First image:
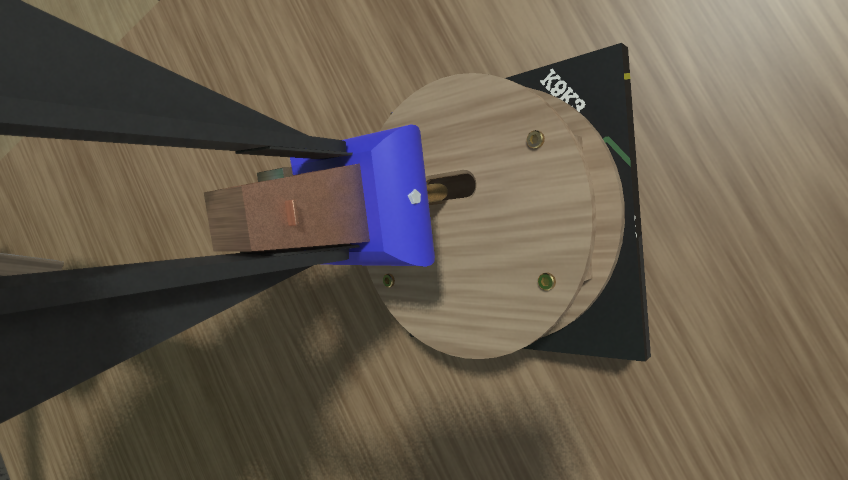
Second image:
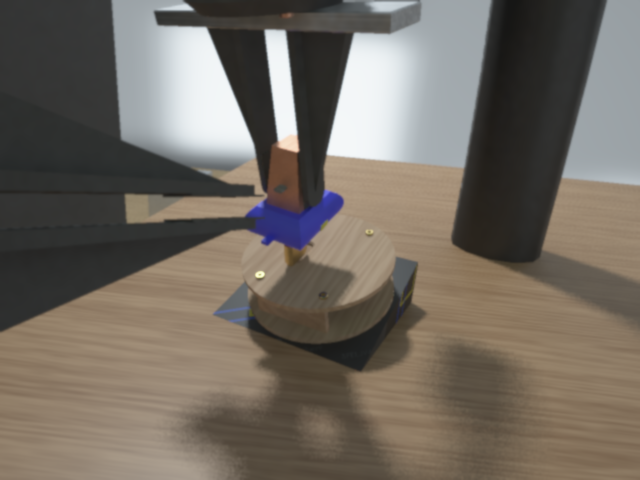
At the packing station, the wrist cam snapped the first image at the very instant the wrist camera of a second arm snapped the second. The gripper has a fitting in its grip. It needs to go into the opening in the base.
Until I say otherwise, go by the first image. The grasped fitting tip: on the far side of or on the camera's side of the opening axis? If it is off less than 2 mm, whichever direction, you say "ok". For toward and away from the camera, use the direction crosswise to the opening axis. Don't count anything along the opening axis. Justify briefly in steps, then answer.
The first image: tip at (428, 193), opening at (445, 188)
The second image: tip at (296, 258), opening at (301, 251)
Let g be the gap along the axis, d the offset away from the first image's camera, and s the offset downward in the first image
s ≈ 1.5 mm
In the first image it looks 5.3 mm out along the axis: 0.61 g + 0.79 d - 0.01 s = 5.3
In the second image it looks -3.1 mm out along the axis: 0.8 g - 0.45 d - 0.39 s = -3.1
Solving: g = 0.4 mm, d = 6.4 mm
Answer: Far side
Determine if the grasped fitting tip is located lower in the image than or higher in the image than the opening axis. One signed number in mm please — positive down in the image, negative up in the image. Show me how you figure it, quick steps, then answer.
Tip at (428, 193), opening at (445, 188)
Gap along the axis ≈ 0.4 mm
Pushed straight in, it lands at (429, 193)
Its miss has a component of 5.2 px down in the image
Scale that way ≈ 3.35 px/mm
Offset = 5.2 / 3.35 = 1.6 mm
Answer: 1.6
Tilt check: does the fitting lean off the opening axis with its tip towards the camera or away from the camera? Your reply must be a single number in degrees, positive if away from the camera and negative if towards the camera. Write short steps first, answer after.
If it were straight, the fitting would be seen about 40° from end-on
It's seen about 38° from end-on
Its tail end leans 40 - 38 = 2° towards the camera, so its tip points away from the camera
Answer: 2
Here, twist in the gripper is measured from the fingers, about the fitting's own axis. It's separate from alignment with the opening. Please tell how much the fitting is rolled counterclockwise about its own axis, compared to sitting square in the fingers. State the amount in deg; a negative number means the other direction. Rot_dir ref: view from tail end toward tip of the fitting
4
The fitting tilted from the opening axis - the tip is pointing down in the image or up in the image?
Up
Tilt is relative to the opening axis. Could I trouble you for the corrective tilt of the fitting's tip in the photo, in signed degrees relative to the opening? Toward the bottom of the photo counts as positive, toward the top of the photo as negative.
+5°
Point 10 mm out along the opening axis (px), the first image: (424, 187)
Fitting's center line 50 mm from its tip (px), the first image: (291, 211)
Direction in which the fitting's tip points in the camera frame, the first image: [0.62, -0.16, 0.77]
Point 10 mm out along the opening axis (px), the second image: (299, 236)
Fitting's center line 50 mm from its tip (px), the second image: (294, 174)
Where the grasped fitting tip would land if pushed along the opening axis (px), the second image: (296, 258)
